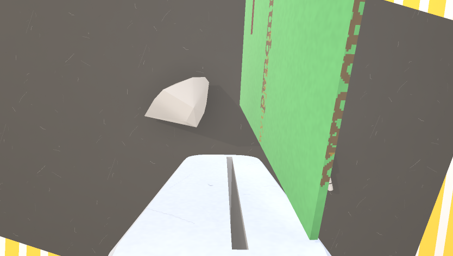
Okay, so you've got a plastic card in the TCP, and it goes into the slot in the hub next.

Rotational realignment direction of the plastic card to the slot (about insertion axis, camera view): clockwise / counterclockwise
clockwise

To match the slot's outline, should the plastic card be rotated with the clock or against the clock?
with

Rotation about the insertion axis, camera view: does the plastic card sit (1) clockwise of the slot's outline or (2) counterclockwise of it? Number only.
2

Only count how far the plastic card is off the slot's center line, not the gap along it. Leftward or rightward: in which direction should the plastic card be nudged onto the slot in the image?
Leftward

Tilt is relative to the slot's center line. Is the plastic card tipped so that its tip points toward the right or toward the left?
Its tip points toward the left.

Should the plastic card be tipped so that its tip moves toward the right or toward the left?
Its tip should move toward the right.

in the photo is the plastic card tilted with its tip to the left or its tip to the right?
left

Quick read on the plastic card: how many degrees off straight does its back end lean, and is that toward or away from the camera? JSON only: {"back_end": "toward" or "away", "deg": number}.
{"back_end": "toward", "deg": 17}

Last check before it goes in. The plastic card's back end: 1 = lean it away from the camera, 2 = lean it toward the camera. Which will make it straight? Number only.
1

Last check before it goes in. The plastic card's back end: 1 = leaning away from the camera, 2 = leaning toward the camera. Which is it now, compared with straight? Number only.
2
